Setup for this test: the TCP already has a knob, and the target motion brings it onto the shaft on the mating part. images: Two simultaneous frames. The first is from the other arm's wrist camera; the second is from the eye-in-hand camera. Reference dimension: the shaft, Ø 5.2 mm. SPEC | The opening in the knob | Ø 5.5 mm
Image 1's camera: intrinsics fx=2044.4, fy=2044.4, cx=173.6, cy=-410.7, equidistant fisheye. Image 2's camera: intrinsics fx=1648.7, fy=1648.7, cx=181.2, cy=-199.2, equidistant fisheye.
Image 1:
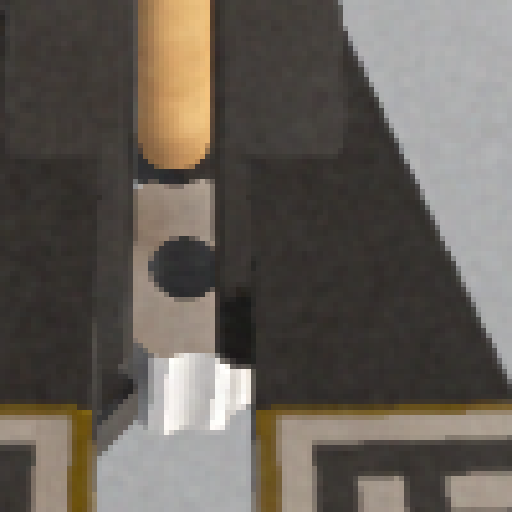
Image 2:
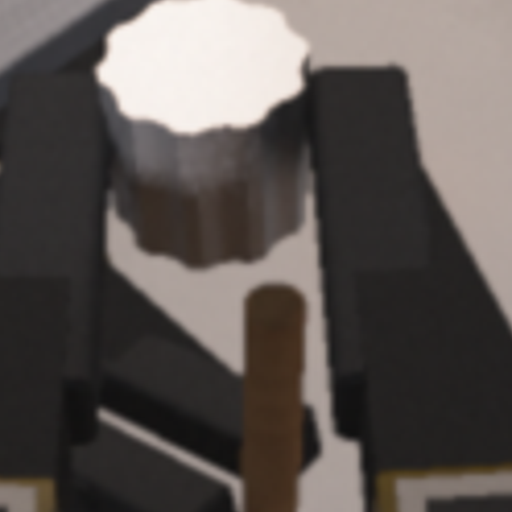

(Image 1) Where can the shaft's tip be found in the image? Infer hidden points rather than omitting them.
(174, 143)
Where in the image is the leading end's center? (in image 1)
(185, 267)
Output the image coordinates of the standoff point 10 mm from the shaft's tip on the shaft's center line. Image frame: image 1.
(174, 205)
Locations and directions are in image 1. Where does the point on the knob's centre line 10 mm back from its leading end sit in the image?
(180, 323)
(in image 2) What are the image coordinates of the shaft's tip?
(275, 301)
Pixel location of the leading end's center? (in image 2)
(212, 198)
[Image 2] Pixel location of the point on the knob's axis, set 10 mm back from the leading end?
(206, 107)
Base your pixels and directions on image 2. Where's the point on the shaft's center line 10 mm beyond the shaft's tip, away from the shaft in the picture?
(276, 215)
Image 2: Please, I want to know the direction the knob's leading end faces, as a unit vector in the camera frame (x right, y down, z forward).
[0.06, 0.85, 0.53]
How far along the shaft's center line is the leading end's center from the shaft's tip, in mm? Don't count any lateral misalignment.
6.6 mm
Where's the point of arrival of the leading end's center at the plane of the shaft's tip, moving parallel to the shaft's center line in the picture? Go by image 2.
(213, 253)
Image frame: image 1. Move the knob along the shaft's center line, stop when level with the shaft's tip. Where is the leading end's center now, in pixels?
(185, 228)
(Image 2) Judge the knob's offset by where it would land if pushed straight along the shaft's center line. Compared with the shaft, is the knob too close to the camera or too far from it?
Too far
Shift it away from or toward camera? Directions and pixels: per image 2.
Toward
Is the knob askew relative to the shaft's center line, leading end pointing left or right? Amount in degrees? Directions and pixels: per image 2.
Right, 1.9°
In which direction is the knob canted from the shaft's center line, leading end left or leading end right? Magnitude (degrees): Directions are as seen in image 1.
Right, 1.7°
